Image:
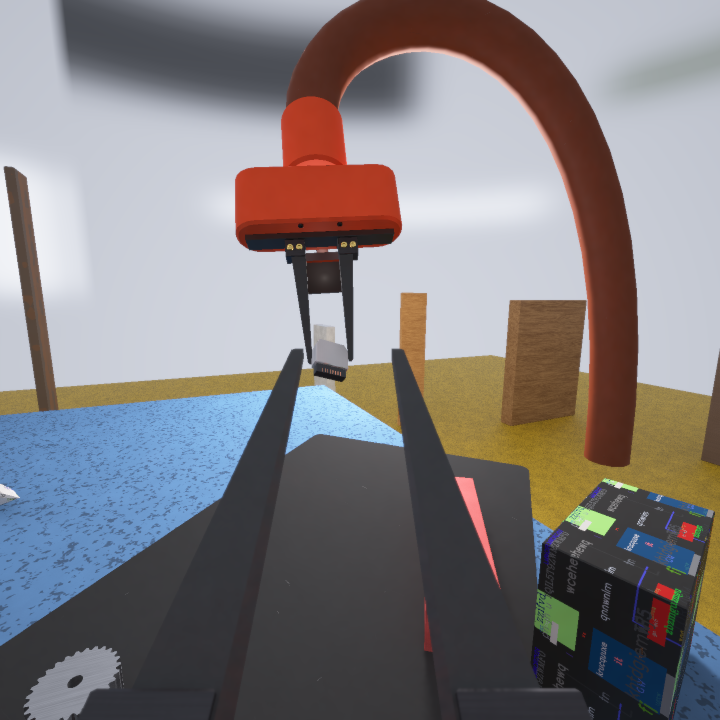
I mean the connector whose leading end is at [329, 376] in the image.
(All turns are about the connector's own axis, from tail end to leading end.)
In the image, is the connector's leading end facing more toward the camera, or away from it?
toward

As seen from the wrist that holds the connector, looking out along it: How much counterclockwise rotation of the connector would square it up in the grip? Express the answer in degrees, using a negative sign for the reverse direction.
-24
